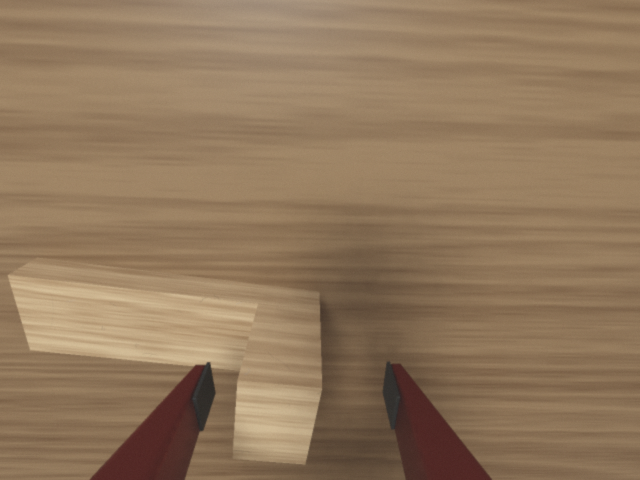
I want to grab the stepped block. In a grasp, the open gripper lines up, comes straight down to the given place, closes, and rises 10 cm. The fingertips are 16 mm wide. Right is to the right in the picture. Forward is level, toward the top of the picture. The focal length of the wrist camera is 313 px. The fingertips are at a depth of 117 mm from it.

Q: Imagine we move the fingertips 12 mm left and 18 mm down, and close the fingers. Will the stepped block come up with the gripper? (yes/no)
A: yes

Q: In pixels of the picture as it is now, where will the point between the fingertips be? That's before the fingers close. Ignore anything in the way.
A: (273, 344)

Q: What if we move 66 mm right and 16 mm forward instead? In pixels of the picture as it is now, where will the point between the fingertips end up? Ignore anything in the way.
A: (482, 343)

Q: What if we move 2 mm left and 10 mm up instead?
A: (292, 401)
